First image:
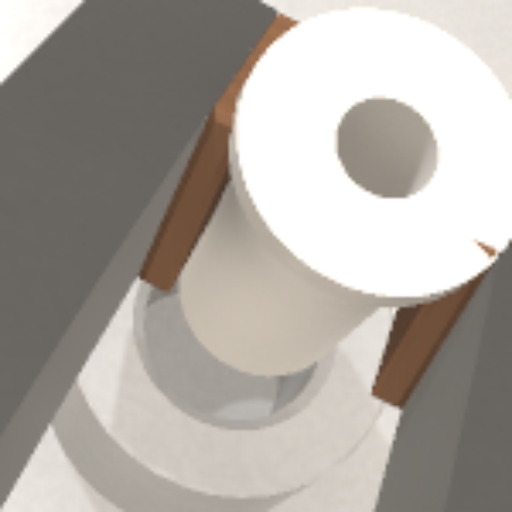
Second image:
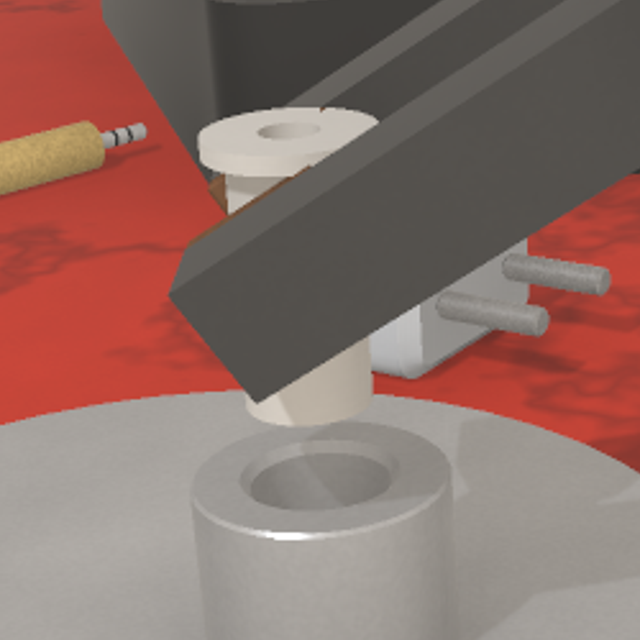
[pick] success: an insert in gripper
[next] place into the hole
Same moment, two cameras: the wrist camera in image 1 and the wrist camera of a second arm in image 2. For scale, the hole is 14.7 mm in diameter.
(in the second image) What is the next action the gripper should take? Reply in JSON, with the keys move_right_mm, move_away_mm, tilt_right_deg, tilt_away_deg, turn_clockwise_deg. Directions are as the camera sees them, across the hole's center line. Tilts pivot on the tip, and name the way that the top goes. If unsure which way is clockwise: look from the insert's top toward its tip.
{"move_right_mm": 0.5, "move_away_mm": -0.1, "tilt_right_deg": 0, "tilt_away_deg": 0, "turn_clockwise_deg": 0}
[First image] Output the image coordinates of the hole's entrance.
(236, 326)
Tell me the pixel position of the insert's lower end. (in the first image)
(264, 290)
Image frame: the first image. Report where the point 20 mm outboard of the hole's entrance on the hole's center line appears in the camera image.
(304, 246)
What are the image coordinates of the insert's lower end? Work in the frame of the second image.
(309, 399)
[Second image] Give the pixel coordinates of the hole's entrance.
(320, 473)
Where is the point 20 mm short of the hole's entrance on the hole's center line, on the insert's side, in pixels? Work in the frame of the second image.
(305, 292)
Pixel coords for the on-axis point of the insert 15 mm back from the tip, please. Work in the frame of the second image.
(298, 260)
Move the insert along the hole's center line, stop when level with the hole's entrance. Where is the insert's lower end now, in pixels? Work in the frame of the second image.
(315, 474)
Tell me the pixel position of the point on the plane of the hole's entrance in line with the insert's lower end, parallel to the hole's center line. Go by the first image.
(239, 321)
